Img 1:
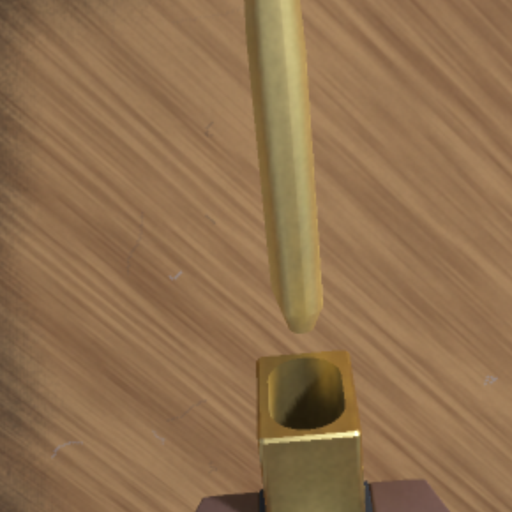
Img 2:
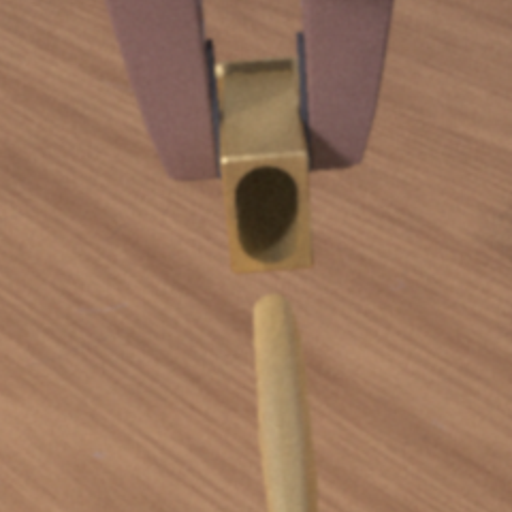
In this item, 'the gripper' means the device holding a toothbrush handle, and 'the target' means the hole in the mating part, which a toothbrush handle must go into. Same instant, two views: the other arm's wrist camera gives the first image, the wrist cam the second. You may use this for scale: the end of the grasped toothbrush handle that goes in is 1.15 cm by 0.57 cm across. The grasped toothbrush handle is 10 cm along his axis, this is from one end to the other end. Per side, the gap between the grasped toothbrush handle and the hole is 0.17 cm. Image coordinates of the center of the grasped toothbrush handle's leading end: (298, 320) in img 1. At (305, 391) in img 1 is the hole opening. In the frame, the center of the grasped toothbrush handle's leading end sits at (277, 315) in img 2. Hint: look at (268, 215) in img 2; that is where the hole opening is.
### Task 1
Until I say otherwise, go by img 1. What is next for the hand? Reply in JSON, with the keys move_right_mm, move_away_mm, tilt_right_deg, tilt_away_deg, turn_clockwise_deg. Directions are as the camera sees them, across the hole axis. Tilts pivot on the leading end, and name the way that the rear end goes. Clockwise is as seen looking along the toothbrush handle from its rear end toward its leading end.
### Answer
{"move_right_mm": 0.1, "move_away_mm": -15.9, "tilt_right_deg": 0, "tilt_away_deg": 0, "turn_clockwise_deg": 10}
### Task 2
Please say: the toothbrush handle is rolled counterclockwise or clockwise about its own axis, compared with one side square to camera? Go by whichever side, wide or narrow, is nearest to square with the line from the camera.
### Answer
Counterclockwise
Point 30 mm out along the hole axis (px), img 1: (286, 160)
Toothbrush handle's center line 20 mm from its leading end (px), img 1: (287, 182)
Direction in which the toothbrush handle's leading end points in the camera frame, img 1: [0.07, 0.83, 0.56]
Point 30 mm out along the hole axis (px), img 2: (276, 319)
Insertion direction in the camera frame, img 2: [-0.04, -0.54, 0.84]
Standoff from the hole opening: 1 mm
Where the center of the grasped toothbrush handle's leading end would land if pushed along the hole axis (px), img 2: (277, 313)
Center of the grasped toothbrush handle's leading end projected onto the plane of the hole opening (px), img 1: (298, 323)
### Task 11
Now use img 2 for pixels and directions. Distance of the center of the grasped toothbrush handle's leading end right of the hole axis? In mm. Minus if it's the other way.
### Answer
0
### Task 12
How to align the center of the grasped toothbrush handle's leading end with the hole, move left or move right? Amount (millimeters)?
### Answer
0 mm
